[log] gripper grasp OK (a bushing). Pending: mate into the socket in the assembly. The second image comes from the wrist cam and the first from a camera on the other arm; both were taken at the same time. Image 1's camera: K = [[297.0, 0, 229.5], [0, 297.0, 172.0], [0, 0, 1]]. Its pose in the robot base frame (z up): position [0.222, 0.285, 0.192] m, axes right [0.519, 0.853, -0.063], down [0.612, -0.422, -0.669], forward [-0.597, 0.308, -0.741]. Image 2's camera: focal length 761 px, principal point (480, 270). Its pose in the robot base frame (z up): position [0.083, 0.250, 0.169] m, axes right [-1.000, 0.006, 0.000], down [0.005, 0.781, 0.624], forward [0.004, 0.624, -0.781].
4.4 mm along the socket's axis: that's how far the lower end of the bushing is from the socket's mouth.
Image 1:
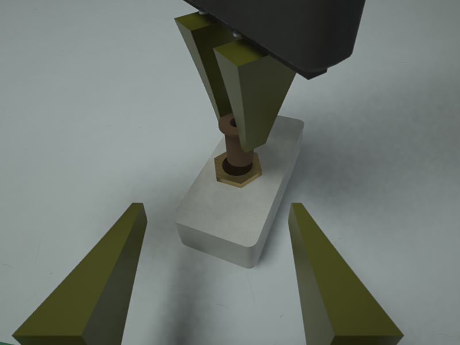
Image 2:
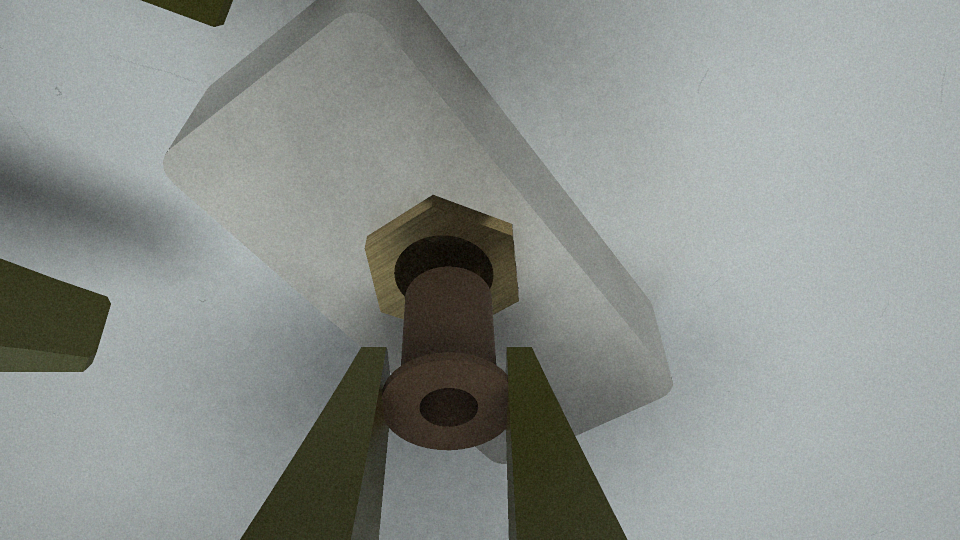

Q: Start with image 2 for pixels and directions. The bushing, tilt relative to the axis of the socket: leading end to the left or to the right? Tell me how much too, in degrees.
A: left, 2°
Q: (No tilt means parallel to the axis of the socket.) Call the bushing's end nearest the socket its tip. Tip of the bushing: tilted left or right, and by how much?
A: Left by 2°
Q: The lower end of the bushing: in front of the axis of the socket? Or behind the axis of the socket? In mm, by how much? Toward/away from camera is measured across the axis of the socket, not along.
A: behind, 4 mm
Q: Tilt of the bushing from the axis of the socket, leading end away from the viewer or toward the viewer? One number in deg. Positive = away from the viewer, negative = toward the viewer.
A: -1
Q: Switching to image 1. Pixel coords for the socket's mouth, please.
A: (237, 164)
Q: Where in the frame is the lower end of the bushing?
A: (240, 157)
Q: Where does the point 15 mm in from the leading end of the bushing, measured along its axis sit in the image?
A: (239, 141)
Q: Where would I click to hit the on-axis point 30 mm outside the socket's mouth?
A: (235, 132)
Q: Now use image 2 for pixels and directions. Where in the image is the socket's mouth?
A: (443, 275)
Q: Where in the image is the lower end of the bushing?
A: (448, 300)
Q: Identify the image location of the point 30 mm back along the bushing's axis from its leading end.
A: (448, 402)
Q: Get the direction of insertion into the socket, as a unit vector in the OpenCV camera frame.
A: [0.00, -0.62, 0.78]
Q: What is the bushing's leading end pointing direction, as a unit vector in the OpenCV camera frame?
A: [-0.03, -0.63, 0.77]
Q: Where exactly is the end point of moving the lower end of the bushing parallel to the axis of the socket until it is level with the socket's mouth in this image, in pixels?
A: (449, 287)
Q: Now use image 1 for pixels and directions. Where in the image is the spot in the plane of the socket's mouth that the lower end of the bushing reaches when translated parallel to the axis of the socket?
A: (240, 161)
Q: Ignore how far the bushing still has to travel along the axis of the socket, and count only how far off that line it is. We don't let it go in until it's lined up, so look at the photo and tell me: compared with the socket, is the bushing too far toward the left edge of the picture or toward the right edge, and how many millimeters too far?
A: Toward the right edge, 3 mm
